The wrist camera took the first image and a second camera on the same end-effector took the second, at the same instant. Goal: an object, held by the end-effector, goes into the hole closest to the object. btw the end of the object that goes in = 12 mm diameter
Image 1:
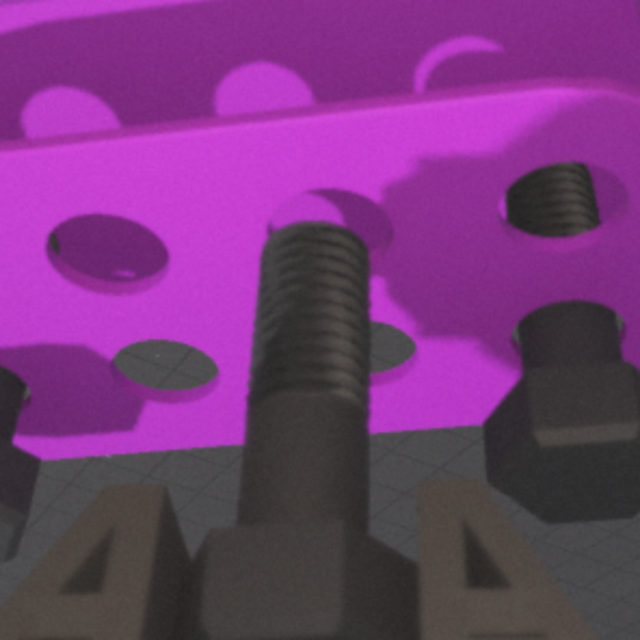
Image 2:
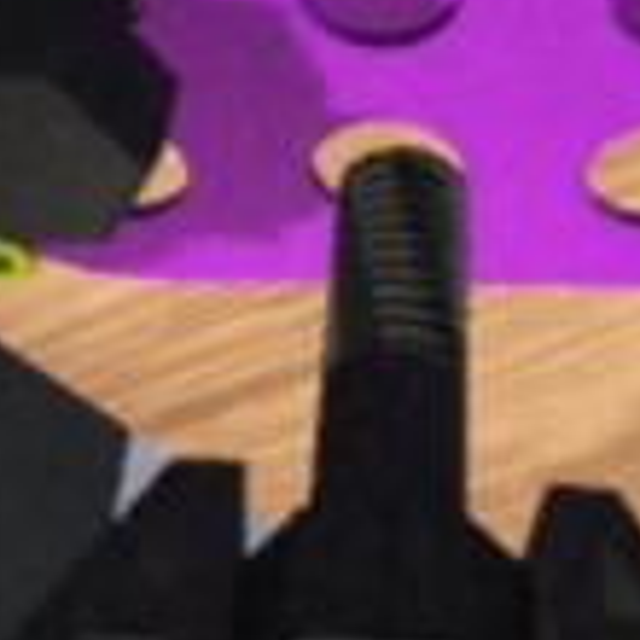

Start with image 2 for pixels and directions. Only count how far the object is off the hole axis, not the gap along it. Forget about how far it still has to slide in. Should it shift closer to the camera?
No
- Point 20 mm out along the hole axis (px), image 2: (375, 357)
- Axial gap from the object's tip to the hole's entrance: 2.3 mm
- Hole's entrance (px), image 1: (330, 233)
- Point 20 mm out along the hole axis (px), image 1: (324, 386)
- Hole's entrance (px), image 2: (386, 175)
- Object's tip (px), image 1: (315, 255)
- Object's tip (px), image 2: (403, 189)
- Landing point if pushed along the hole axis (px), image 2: (404, 169)
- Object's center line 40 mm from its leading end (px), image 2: (382, 615)

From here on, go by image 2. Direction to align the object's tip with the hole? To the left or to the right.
Left

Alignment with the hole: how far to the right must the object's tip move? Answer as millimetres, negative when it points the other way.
-1.6
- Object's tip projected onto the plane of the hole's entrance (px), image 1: (316, 239)
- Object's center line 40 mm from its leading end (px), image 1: (298, 613)
